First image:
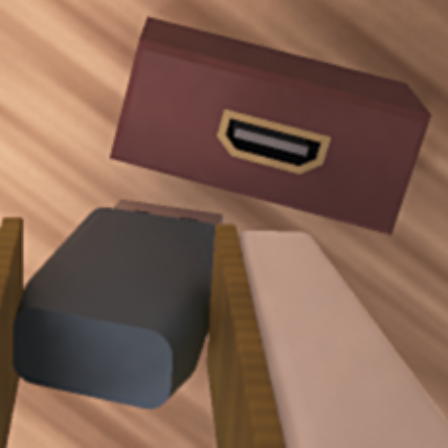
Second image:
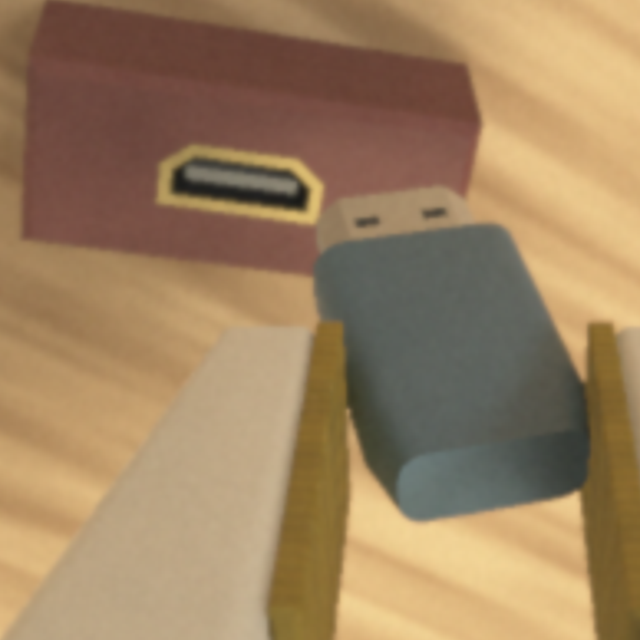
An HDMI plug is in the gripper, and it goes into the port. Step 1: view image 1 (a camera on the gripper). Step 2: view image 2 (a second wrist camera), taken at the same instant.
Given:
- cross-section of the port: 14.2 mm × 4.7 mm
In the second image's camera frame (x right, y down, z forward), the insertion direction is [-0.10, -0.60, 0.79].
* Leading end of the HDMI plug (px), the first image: (170, 222)
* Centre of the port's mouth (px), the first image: (271, 144)
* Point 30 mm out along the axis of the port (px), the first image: (290, 242)
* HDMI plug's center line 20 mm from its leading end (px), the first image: (133, 284)
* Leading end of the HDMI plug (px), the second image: (390, 211)
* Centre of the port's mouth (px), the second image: (241, 183)
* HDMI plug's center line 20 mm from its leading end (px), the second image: (444, 347)
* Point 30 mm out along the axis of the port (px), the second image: (236, 341)
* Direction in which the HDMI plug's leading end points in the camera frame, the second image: [-0.26, -0.68, 0.69]
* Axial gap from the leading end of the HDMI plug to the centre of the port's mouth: 17.5 mm
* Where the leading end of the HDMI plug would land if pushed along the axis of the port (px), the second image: (379, 130)
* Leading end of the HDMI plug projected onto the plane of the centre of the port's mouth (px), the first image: (176, 168)
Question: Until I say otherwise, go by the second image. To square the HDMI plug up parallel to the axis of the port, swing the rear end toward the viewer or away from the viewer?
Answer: Toward
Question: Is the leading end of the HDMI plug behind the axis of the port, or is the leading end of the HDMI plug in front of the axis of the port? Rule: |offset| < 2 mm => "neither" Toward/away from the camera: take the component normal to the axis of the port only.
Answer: In front
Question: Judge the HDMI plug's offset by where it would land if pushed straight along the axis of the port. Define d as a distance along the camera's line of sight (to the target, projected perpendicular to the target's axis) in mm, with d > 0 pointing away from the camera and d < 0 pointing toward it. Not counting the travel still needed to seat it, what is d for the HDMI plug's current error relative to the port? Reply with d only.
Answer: -5.4
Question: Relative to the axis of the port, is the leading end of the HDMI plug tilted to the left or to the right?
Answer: Left
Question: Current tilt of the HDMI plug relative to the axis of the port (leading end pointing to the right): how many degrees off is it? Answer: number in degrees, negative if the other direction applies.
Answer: -9
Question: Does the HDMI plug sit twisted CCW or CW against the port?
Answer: It sits twisted 11° CCW.
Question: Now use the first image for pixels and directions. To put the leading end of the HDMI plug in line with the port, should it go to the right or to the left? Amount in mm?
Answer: 14.7 mm right
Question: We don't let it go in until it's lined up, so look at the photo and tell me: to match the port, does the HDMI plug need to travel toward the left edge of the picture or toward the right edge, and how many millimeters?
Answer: Toward the right edge, 14.7 mm
